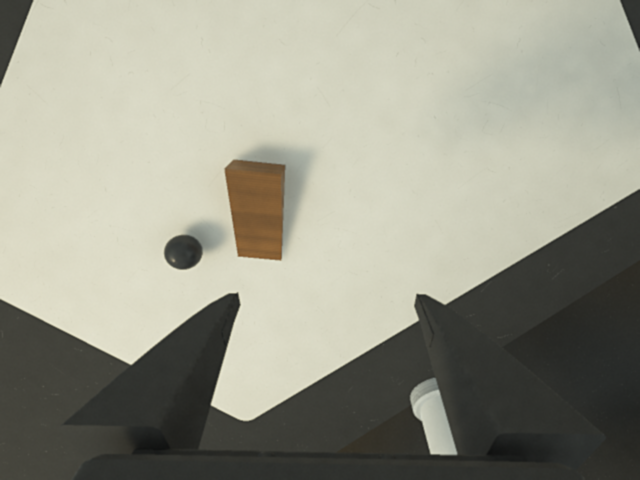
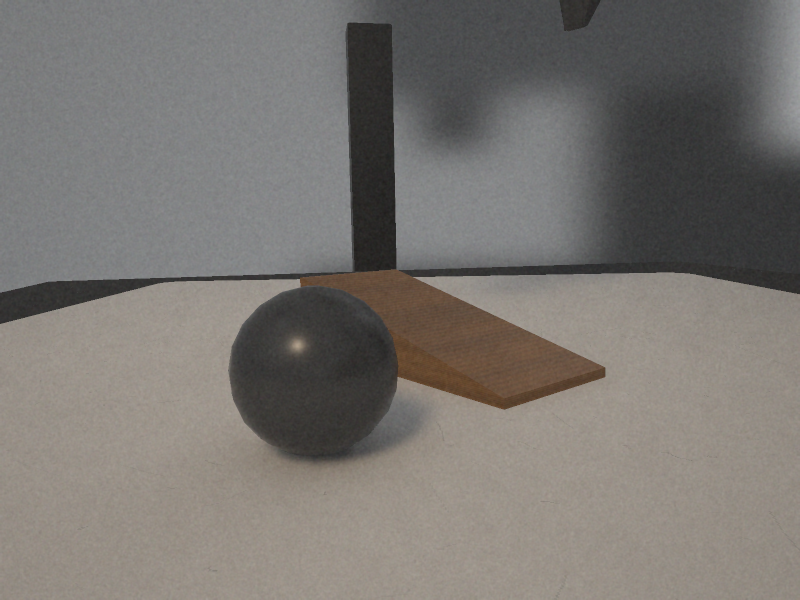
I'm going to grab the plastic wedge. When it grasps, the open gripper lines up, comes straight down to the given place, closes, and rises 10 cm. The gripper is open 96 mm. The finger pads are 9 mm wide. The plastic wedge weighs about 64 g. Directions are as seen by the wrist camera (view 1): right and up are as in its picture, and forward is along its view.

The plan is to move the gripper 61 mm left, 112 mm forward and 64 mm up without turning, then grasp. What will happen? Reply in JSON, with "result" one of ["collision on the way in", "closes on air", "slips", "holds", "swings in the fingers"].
{"result": "holds"}

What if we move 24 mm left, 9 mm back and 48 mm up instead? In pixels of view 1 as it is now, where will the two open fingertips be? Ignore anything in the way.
[189, 210] and [374, 210]

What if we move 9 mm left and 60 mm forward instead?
[249, 282] and [376, 283]

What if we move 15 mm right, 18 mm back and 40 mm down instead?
[259, 387] and [458, 389]

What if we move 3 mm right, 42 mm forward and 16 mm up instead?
[261, 263] and [399, 263]

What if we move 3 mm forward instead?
[241, 297] and [413, 298]

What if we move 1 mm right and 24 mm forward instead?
[252, 291] and [405, 292]

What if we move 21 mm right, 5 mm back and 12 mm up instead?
[277, 278] and [458, 279]

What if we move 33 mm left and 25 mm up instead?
[180, 253] and [355, 254]
